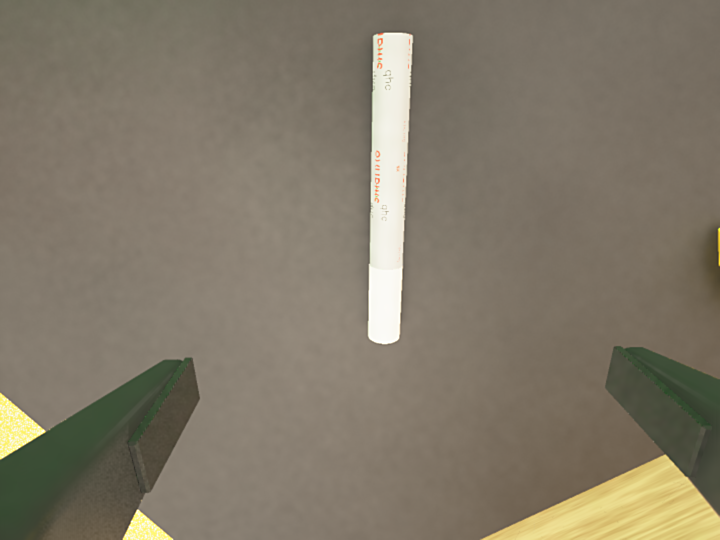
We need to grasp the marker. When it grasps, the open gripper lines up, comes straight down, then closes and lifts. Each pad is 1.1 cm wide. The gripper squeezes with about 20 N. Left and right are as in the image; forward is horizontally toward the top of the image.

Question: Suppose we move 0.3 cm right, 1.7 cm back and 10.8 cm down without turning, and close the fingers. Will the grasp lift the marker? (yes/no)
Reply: no
